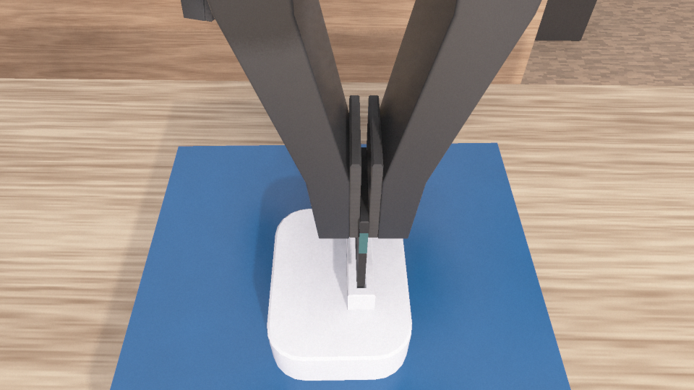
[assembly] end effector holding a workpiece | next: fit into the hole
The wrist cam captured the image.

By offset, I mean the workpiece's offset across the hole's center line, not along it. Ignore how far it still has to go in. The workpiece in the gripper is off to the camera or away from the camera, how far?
To the camera, 3 mm.
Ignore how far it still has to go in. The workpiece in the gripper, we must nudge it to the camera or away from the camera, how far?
Away from the camera, 3 mm.
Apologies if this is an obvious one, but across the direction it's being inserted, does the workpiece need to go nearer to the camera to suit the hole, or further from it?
further
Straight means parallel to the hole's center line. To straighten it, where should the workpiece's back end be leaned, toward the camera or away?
It should be leaned away from the camera.
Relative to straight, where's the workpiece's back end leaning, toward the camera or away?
It's leaning toward the camera.
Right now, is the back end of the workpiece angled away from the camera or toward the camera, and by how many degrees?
Toward the camera, 3 degrees
